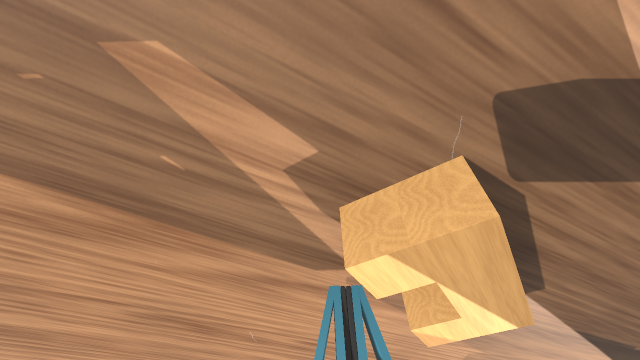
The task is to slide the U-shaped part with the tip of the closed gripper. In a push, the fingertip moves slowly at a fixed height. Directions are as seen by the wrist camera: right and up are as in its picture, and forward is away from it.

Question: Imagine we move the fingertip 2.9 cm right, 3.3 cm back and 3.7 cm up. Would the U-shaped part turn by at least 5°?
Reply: Yes.
